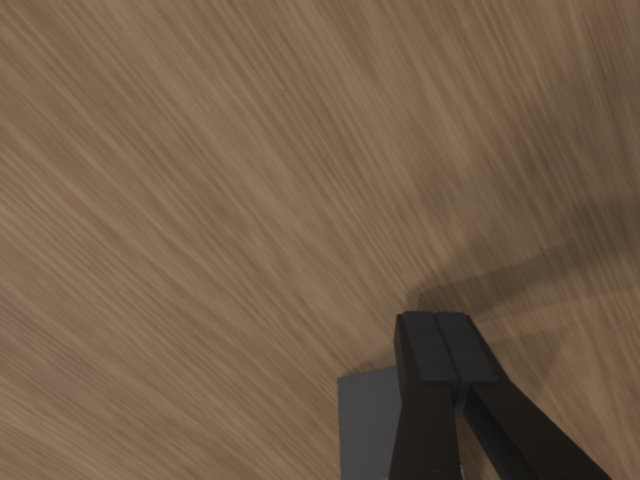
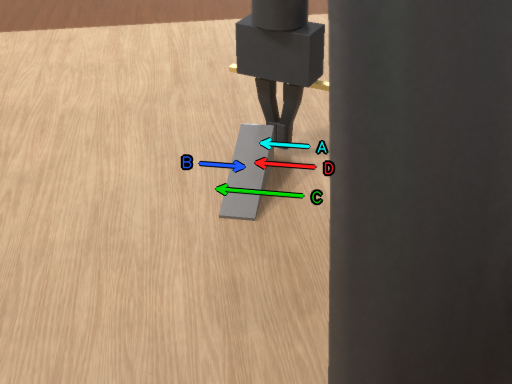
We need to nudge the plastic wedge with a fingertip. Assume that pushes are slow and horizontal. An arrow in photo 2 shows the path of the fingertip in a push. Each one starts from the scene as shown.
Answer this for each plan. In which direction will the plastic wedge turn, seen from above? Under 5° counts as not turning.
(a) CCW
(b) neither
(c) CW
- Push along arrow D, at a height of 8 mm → a
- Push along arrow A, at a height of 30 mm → a
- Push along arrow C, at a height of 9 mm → c
